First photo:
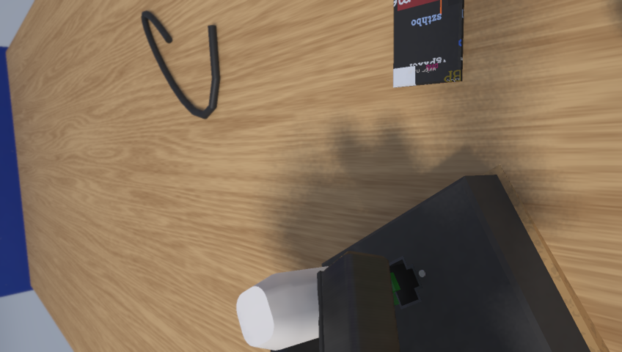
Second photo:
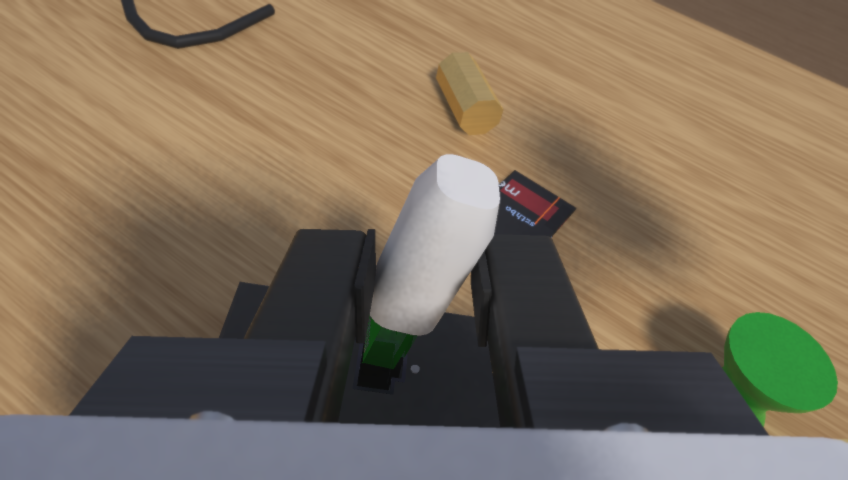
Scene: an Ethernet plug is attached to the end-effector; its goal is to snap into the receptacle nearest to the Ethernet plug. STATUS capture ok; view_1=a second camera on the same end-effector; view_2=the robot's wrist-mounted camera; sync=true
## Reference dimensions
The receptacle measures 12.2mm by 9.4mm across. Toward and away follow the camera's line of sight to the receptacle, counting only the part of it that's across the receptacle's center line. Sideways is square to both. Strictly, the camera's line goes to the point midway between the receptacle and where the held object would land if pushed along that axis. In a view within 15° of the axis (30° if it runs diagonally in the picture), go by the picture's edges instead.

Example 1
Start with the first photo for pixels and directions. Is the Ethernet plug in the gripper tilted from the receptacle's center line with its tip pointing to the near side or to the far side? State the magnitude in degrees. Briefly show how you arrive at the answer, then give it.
If it were straight, the Ethernet plug would be seen about 45° from end-on
It's seen about 35° from end-on
Its tail end leans 45 - 35 = 10° to the near side, so its tip points to the far side
=> Far side, 10 degrees
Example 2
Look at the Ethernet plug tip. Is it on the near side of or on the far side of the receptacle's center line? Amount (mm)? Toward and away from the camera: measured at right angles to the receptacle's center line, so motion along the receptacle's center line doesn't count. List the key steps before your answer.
The first photo: tip at (382, 287), receptacle at (402, 282)
The second photo: tip at (380, 342), receptacle at (376, 364)
Let g be the gap along the axis, d the offset away from the first photo's camera, and s the offset downward in the first photo
s ≈ 0.0 mm
In the first photo it looks 5.7 mm out along the axis: 0.68 g + 0.73 d = 5.7
In the second photo it looks -0.2 mm across the axis (right is positive): -1.0 d - 0.08 s = -0.2
Solving: g = 8.2 mm, d = 0.2 mm
=> Far side, 0.2 mm
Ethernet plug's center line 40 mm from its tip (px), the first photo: (281, 310)
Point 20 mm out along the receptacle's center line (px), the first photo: (353, 295)
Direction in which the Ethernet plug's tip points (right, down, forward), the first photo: [0.68, 0.07, 0.73]
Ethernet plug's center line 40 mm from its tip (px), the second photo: (449, 214)
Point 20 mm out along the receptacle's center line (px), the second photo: (387, 309)
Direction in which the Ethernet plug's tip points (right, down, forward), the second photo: [-0.34, 0.65, 0.68]
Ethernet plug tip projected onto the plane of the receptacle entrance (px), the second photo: (376, 364)
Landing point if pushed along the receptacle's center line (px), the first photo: (401, 282)
